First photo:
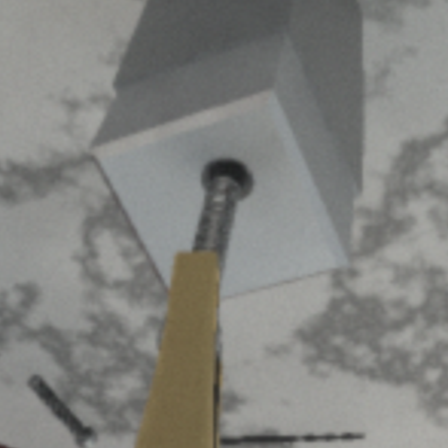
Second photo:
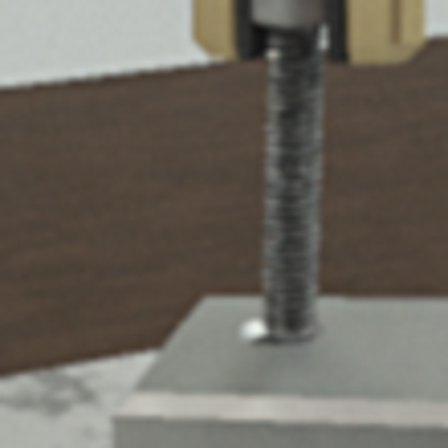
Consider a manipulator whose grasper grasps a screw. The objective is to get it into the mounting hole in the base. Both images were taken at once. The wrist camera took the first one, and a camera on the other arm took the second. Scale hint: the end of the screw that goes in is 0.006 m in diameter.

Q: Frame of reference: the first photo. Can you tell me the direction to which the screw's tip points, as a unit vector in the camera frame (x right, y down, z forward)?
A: [0.11, -0.64, 0.76]
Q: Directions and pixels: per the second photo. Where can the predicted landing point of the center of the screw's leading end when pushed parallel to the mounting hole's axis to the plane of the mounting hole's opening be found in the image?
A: [289, 334]
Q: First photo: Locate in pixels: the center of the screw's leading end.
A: [224, 189]
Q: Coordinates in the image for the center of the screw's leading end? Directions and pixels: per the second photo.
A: [288, 327]
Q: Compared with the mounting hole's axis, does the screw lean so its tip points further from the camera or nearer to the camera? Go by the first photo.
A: nearer
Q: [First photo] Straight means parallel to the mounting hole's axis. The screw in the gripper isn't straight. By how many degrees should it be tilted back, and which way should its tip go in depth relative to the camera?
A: 6°, tip away from the camera
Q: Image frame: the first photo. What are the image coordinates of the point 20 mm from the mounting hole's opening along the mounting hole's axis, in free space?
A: [210, 244]
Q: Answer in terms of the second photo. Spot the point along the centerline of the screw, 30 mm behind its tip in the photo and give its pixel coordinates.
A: [295, 60]
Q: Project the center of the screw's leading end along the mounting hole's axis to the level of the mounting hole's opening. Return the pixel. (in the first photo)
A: [224, 186]
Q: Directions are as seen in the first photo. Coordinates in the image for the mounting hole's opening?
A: [227, 180]
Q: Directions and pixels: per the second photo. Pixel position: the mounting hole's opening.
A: [281, 331]
